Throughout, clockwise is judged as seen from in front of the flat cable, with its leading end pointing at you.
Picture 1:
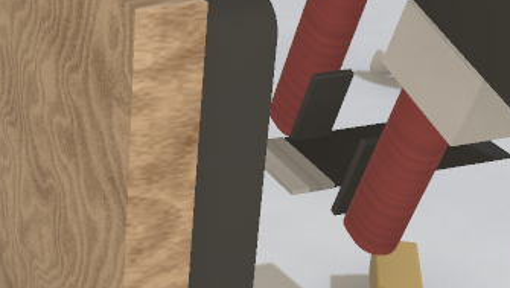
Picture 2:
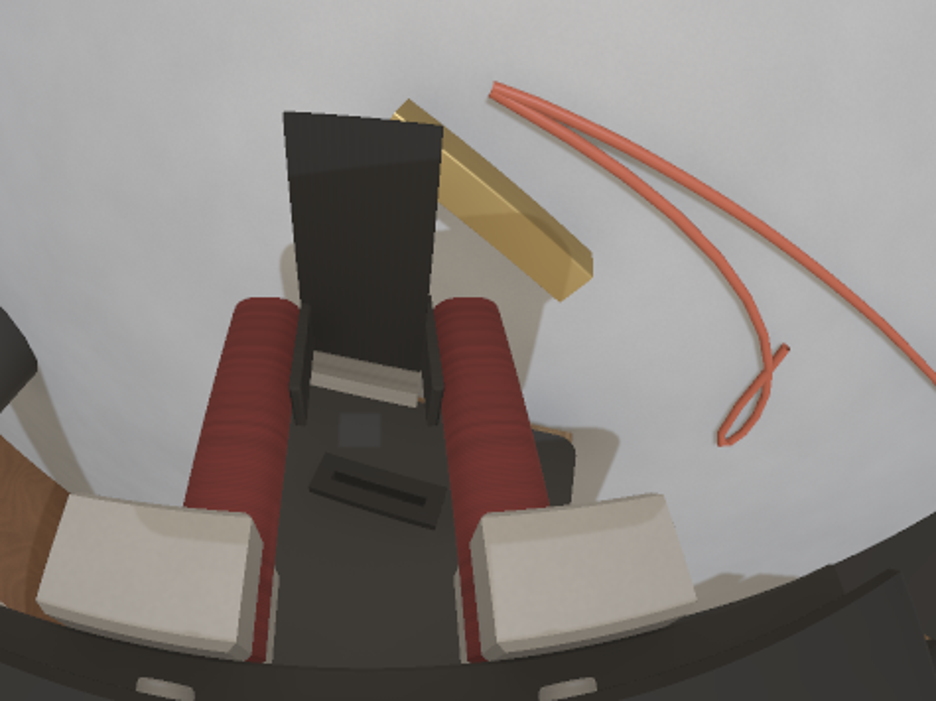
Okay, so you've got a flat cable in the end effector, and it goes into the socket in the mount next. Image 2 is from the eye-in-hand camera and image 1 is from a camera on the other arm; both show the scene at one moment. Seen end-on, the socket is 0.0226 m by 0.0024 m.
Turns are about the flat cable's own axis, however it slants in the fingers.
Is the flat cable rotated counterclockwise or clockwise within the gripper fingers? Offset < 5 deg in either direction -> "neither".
counterclockwise

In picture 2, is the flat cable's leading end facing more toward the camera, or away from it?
away

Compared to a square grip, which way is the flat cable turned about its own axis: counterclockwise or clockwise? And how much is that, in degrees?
counterclockwise, 15.8 deg
